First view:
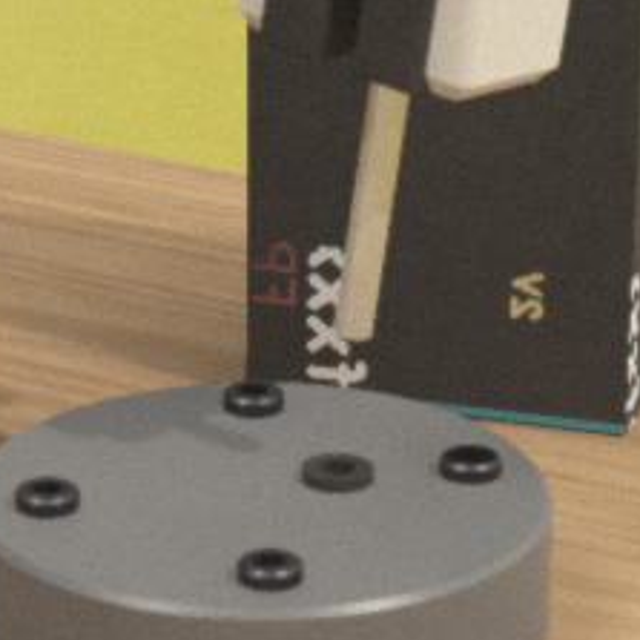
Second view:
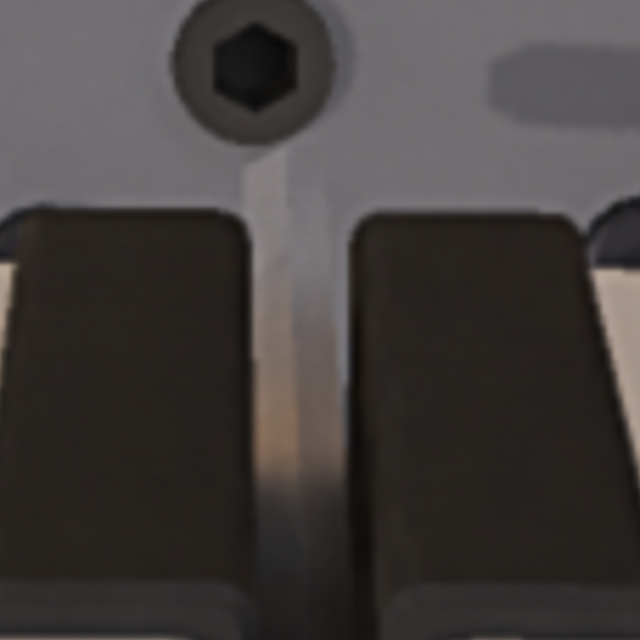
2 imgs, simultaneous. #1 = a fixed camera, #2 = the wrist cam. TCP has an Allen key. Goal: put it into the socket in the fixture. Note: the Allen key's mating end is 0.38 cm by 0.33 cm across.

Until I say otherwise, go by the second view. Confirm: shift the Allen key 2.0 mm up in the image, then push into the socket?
Not yet. Swing the Allen key's back end 5° right and 6° up in the image, pivoting on its leading end. Then make that move, and slide it straight in.
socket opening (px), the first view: (337, 467)
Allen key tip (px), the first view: (351, 335)
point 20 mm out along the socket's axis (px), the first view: (340, 281)
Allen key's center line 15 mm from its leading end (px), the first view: (373, 193)
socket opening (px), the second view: (255, 67)
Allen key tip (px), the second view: (284, 187)
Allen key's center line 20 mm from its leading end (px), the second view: (292, 377)
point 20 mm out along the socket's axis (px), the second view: (301, 177)
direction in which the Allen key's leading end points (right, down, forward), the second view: [0.00, -0.23, 0.97]
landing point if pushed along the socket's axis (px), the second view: (254, 111)
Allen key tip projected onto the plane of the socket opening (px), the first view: (350, 461)
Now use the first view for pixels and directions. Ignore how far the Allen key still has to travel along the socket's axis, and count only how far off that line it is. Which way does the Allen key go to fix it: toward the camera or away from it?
Toward the camera, 1.6 mm.
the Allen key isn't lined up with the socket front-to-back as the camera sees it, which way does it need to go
forward, toward the camera
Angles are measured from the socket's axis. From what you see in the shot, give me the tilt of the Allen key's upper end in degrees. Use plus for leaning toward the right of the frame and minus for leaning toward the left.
8°
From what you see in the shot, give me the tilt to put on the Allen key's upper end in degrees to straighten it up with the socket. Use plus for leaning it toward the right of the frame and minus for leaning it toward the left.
-8°
